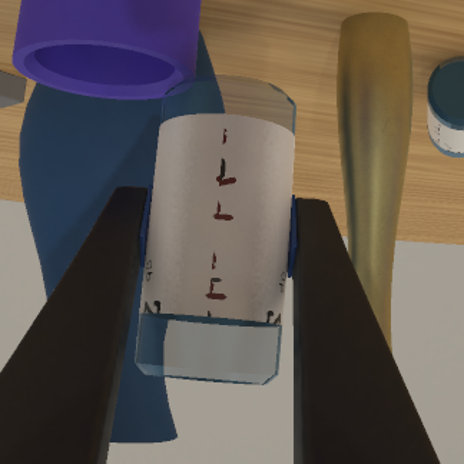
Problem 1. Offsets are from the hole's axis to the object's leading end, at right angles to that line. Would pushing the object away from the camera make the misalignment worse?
No

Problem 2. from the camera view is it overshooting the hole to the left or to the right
to the right

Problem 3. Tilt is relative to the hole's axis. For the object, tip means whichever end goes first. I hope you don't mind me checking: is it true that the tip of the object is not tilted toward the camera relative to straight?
Yes

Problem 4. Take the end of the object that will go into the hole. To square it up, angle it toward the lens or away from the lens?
Toward the lens

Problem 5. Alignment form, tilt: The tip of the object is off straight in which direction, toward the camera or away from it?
The tip is off straight by 3° away from the camera.
